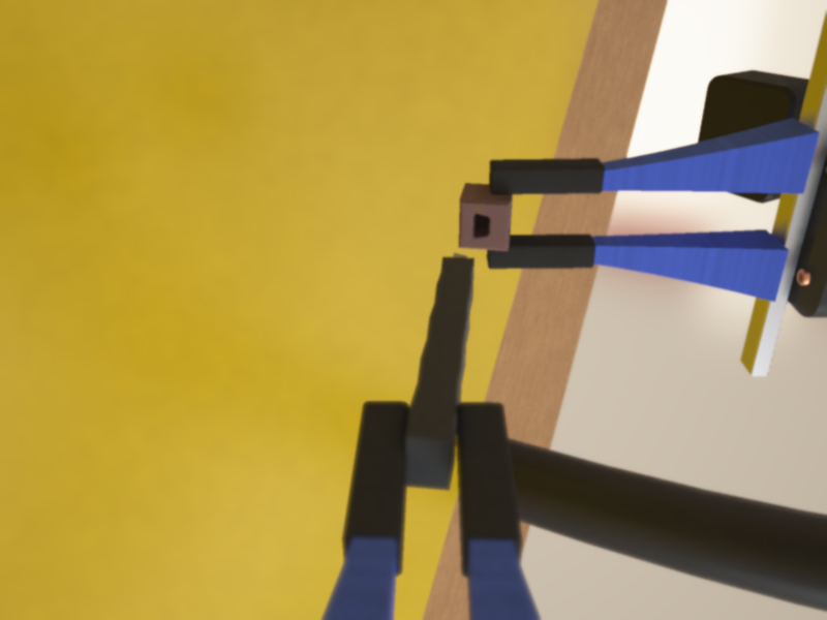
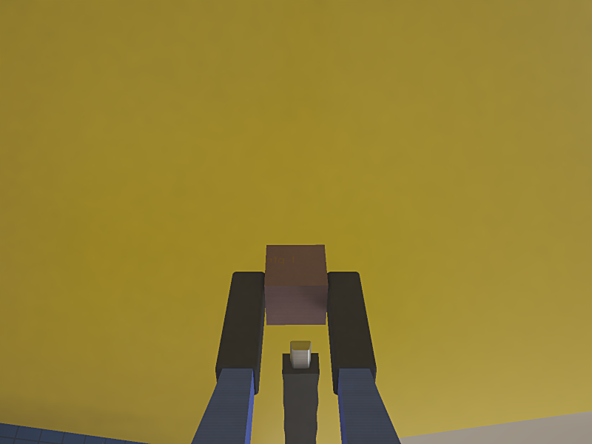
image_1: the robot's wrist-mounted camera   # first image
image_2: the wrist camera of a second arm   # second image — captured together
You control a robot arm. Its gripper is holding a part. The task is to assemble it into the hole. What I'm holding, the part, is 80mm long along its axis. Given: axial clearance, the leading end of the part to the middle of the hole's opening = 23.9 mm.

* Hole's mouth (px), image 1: (481, 226)
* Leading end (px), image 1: (460, 263)
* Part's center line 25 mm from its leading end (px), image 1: (453, 308)
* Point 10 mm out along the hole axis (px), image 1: (478, 239)
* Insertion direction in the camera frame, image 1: [0.17, -0.48, 0.86]
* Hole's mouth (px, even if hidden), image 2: (295, 303)
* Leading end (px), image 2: (300, 345)
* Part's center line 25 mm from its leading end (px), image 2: (300, 392)
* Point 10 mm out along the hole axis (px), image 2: (295, 326)
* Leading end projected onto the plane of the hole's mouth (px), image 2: (301, 294)
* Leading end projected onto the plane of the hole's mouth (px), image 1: (469, 230)
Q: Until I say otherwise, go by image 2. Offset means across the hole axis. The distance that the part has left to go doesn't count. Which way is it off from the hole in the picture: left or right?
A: Right
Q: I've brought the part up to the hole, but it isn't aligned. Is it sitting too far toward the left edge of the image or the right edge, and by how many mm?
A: The right edge, 1.6 mm
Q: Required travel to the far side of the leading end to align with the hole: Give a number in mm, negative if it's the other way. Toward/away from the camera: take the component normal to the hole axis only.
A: -3.6
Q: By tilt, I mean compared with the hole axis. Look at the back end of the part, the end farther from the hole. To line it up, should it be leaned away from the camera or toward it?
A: Away
